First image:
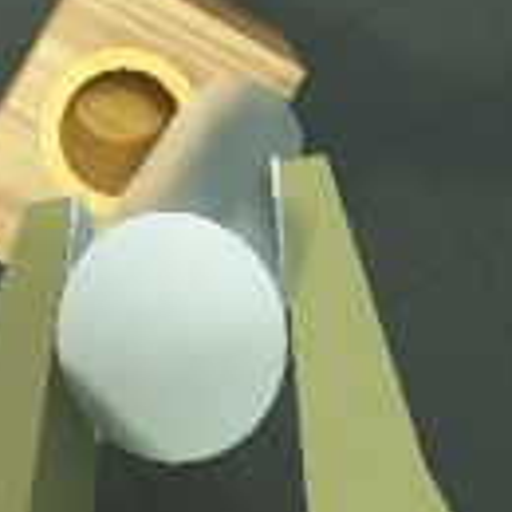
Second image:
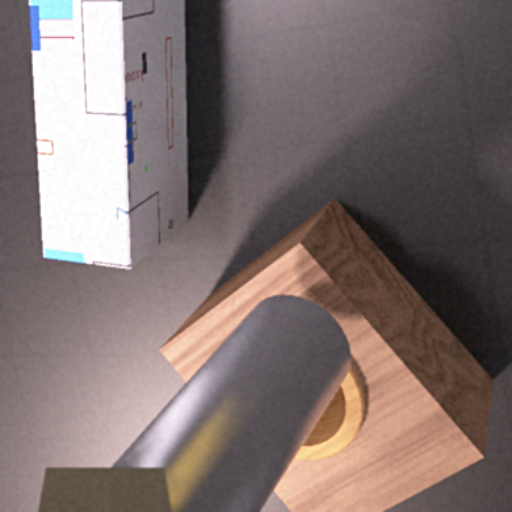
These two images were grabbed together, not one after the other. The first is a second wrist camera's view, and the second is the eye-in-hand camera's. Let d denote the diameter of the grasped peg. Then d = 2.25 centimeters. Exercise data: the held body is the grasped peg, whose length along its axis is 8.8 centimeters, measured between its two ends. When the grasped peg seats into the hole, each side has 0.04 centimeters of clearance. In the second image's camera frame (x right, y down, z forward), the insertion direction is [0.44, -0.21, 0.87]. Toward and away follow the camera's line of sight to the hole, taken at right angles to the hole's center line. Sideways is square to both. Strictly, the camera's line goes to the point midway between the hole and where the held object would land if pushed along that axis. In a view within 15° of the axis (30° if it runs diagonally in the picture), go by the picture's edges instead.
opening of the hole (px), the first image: x=122, y=132
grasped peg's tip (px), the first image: x=236, y=142
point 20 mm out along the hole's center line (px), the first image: x=120, y=168
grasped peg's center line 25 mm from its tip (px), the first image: x=224, y=178
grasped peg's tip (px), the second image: x=296, y=344
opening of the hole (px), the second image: x=293, y=398
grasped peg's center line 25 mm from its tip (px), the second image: x=244, y=413
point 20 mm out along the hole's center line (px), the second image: x=268, y=443
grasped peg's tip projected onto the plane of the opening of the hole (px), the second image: x=312, y=318
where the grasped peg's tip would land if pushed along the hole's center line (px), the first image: x=230, y=120

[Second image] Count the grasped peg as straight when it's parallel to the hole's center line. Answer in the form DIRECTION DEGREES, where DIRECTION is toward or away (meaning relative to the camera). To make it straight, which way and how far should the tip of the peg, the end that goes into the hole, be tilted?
away 10

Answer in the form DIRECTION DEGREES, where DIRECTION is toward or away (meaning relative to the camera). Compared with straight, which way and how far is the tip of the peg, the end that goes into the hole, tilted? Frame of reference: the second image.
toward 10

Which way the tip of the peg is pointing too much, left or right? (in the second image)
It points too much to the right.

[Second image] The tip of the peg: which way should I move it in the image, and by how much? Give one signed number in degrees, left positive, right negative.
4°

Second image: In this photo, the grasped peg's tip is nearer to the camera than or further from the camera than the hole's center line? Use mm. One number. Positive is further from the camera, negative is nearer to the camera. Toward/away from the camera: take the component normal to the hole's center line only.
-19.6

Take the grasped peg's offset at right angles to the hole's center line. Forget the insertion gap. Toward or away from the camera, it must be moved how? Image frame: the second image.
Away from the camera
